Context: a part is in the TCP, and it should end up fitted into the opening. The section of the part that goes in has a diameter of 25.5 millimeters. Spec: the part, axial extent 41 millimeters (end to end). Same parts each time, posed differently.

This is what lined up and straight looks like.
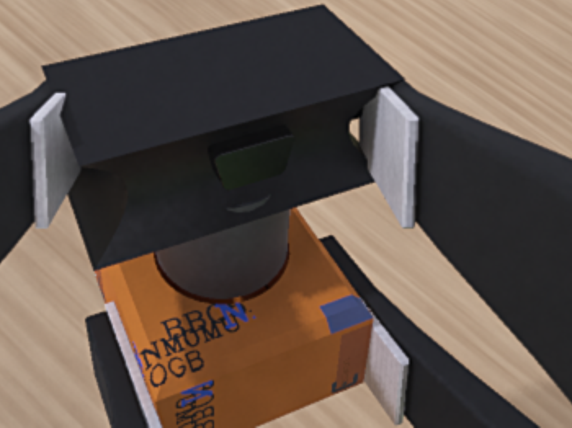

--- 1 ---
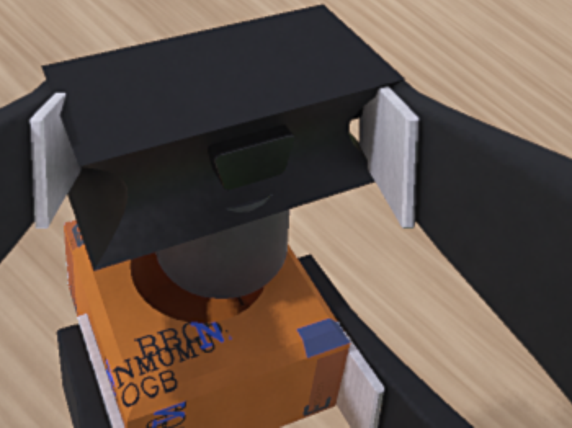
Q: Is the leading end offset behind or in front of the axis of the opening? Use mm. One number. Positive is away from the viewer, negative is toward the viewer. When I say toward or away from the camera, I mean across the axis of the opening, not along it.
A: +3.4
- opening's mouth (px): x=199, y=264
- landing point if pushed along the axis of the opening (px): x=221, y=251

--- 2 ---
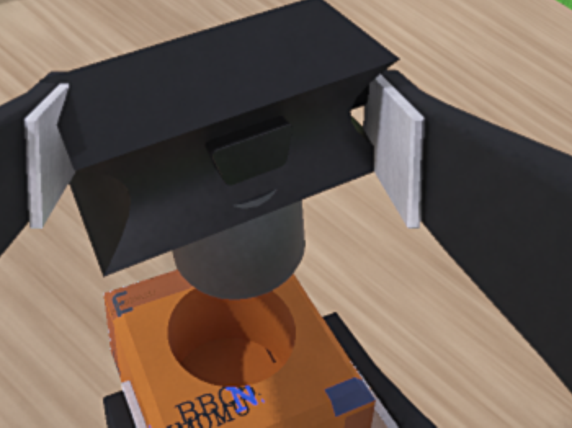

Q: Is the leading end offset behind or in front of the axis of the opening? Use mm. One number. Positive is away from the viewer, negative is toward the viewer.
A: +1.6
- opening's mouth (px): x=231, y=328
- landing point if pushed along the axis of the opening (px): x=238, y=322

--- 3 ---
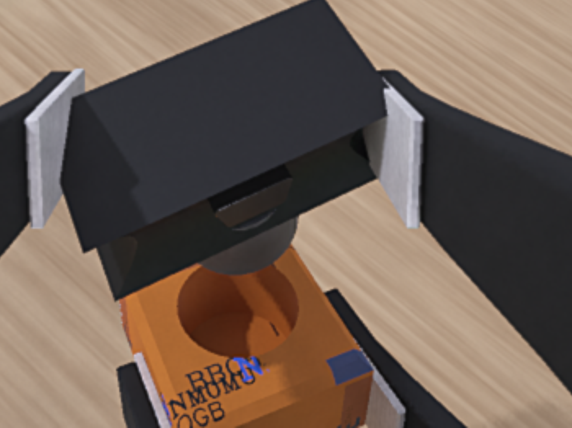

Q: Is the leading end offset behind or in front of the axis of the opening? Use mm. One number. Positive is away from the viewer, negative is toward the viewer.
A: +4.2
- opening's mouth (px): x=237, y=303
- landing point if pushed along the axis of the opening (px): x=236, y=287

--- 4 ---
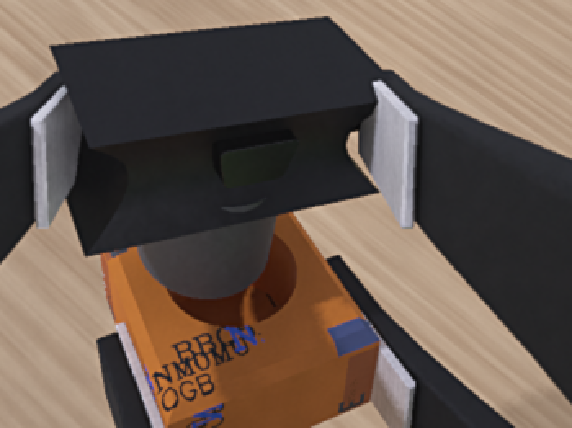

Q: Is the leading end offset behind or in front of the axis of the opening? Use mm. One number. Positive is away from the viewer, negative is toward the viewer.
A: +0.2
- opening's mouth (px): x=230, y=269
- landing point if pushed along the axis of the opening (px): x=202, y=269

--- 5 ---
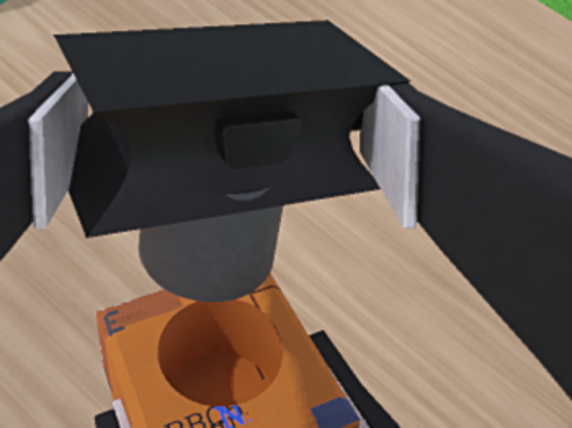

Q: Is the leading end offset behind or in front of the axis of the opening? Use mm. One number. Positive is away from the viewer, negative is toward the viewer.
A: -1.9
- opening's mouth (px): x=220, y=348
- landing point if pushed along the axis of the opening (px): x=207, y=356

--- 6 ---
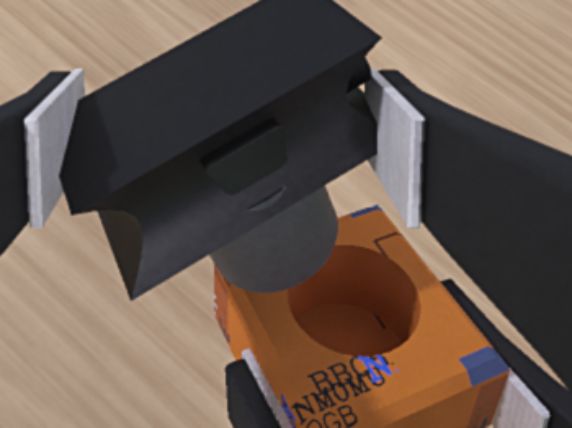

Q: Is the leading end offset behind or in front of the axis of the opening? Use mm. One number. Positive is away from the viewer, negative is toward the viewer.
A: +0.7
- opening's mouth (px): x=353, y=296
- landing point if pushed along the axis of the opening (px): x=273, y=281

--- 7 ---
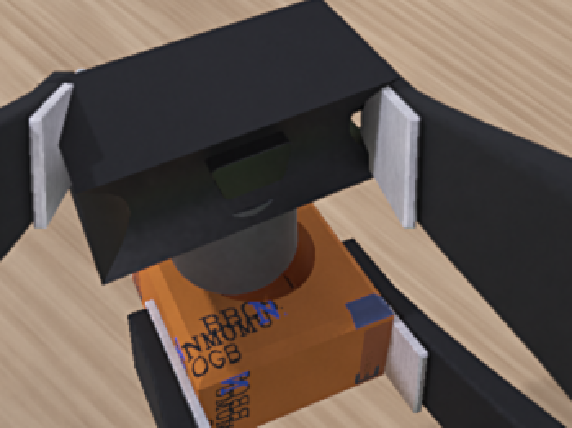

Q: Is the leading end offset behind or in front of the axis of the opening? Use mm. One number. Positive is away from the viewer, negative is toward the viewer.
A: -6.1
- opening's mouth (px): x=252, y=250
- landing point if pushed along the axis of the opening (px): x=233, y=272
